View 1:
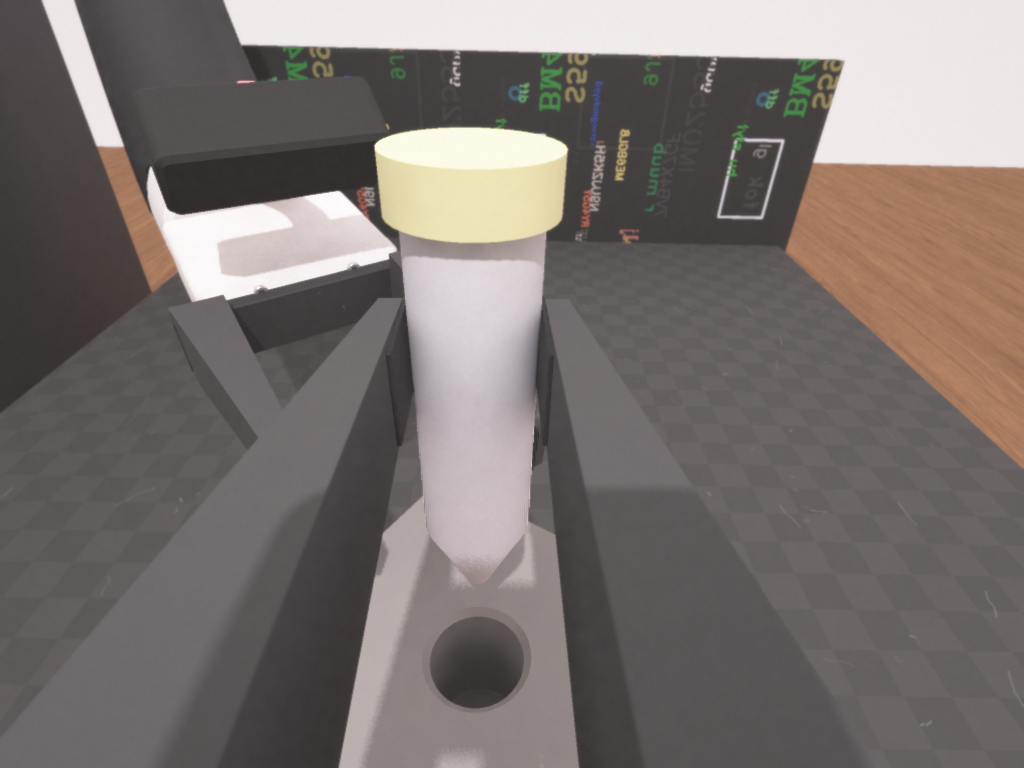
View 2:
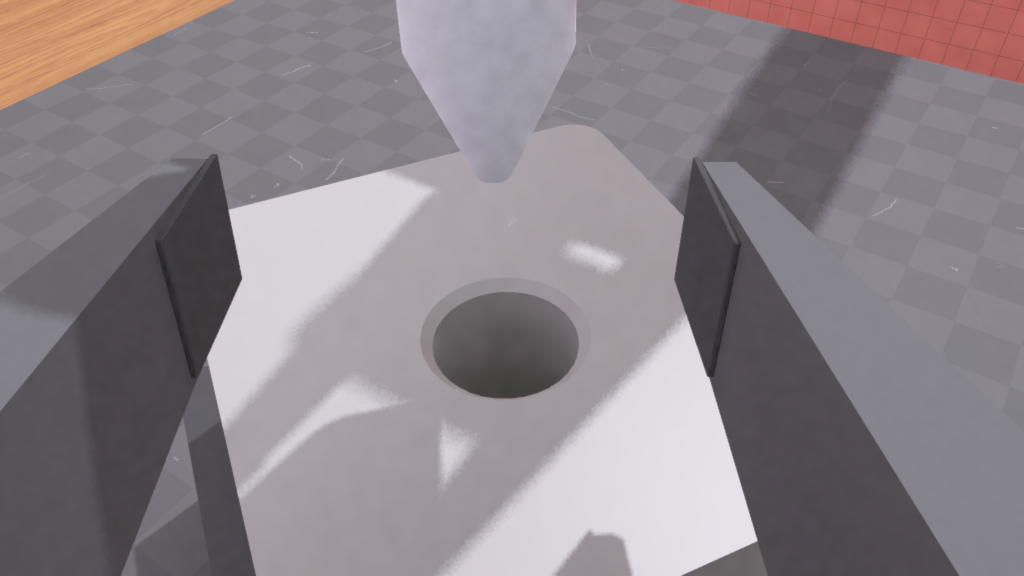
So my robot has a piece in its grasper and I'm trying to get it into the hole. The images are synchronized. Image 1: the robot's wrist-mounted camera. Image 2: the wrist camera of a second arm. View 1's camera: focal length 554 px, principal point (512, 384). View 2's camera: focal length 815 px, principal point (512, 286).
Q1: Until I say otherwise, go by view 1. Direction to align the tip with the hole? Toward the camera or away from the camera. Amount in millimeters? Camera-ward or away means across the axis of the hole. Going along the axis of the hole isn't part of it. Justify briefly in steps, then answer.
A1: View 1: tip at (478, 573), hole at (476, 655)
View 2: tip at (493, 172), hole at (505, 334)
Let g be the gap along the axis, d the offset away from view 1's camera, and s the offset to the right in view 1
s ≈ 0.8 mm
In view 1 it looks 18.1 mm out along the axis: 0.49 g + 0.87 d = 18.1
In view 2 it looks 24.5 mm out along the axis: 0.7 g - 0.62 d + 0.37 s = 24.5
Solving: g = 35.4 mm, d = 0.9 mm
Final answer: Toward, 0.9 mm

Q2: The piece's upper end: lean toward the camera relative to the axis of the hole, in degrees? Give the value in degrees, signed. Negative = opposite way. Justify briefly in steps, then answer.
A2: If it were straight, the piece would be seen about 37° from end-on
It's seen about 37° from end-on
Its upper end leans 37 - 37 = 0°
Final answer: 0
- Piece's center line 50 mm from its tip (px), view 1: (475, 413)
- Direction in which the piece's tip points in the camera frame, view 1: [-0.03, 0.82, 0.56]
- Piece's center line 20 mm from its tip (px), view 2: (488, 48)
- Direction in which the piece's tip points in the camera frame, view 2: [0.02, 0.74, 0.67]
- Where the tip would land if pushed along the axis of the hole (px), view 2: (499, 335)
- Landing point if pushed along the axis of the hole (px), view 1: (479, 652)

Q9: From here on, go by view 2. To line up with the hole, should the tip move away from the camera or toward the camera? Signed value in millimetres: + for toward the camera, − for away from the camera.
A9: -0.2
